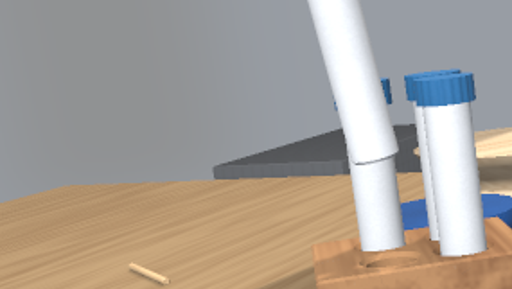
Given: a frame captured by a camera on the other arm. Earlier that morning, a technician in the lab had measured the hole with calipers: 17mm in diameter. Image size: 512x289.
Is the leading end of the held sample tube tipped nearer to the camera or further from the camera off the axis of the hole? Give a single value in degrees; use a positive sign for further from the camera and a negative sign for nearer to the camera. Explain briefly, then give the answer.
If it were straight, the held sample tube would be seen about 82° from end-on
It's seen about 80° from end-on
Its back end leans 82 - 80 = 2° nearer to the camera, so its leading end points further from the camera
Answer: 2
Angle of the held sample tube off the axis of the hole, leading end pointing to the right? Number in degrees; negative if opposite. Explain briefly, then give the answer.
Leading end at (376, 158)
30 mm back along its center line: (351, 65)
If it were straight, that would be at (362, 63)
The difference has a component of 11.9 px to the left
At about 3.26 px/mm, that's 11.9 / 3.26 = 3.7 mm
Its back end leans asin(3.7 / 30) = 7° that way, so its leading end points to the right
Answer: 7
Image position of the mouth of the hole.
(390, 259)
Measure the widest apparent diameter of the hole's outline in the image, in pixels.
53
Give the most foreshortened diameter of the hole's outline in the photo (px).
12
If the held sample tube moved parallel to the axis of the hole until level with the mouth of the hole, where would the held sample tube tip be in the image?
(390, 258)
